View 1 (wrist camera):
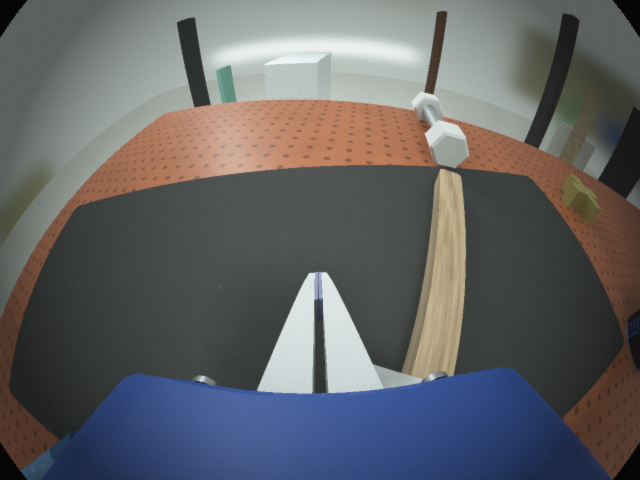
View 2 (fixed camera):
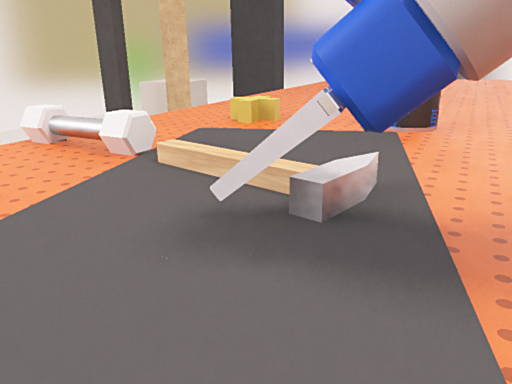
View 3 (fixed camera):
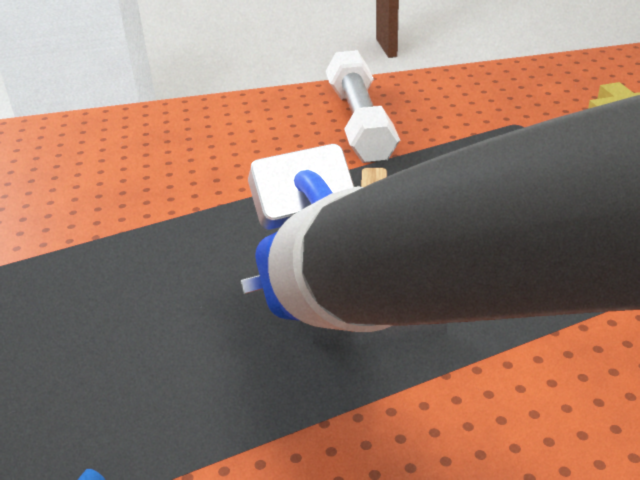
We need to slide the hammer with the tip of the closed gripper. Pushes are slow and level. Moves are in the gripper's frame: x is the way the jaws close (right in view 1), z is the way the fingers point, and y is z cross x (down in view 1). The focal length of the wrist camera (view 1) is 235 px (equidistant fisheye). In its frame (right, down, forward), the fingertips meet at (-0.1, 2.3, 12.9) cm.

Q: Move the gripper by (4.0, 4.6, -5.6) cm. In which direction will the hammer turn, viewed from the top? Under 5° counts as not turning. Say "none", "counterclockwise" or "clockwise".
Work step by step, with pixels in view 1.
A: The push goes from (318, 281) to (407, 410).
In view 1, it goes mostly down.
The center of mass is at (420, 384).
The push's line passes left of the center of mass.
Pushing down, left of the center of mass, turns it counterclockwise.
Answer: counterclockwise

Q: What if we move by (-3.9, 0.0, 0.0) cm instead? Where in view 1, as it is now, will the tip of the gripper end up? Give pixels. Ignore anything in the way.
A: (249, 281)

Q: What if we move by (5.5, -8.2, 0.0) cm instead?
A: (416, 133)

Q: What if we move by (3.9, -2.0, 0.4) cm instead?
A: (385, 242)
